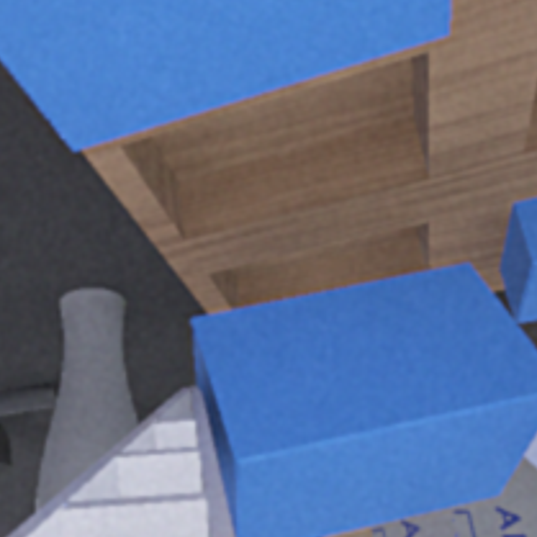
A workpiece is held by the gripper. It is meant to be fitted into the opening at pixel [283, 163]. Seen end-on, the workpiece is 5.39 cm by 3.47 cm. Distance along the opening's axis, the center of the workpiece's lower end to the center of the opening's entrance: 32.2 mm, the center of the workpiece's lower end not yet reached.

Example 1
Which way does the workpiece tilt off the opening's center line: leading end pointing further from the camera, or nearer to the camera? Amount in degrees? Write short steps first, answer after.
If it were straight, the workpiece would be seen about 69° from end-on
It's seen about 53° from end-on
Its back end leans 69 - 53 = 16° nearer to the camera, so its leading end points further from the camera
=> 16° further

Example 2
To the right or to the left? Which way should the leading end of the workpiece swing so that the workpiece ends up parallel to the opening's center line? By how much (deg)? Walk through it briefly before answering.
Leading end at (322, 348)
30 mm back along its center line: (382, 472)
If it were straight, that would be at (346, 495)
The difference has a component of 37.4 px to the right
At about 5.64 px/mm, that's 37.4 / 5.64 = 6.6 mm
Its back end leans asin(6.6 / 30) = 13° that way, so its leading end points to the left
=> 13° right

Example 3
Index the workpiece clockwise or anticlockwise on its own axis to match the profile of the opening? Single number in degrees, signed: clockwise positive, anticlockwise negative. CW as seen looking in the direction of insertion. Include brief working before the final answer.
Across its leading end, its midline runs from (198, 374) to (442, 323)
Matched to the opening, that would run from (206, 398) to (446, 296)
So it's rolled about 19° clockwise
=> -19

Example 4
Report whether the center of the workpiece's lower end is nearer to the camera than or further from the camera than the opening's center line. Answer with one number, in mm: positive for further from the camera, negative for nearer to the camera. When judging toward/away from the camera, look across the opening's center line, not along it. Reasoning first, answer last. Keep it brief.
Leading end at (322, 348), opening at (283, 163)
Gap along the axis ≈ 32.2 mm
Pushed straight in, it lands at (301, 217)
Its miss has a component of 56.3 px further from the camera
Scale that way ≈ 2.77 px/mm
Offset = 56.3 / 2.77 = 20.3 mm
=> 20.3
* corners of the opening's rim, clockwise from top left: (119, 146), (428, 51), (429, 178), (183, 239)
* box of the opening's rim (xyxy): [119, 51, 429, 239]
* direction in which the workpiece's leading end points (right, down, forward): [-0.21, -0.73, 0.65]
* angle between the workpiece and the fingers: 38°
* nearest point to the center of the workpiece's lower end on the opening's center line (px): (306, 309)
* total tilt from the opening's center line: 21°
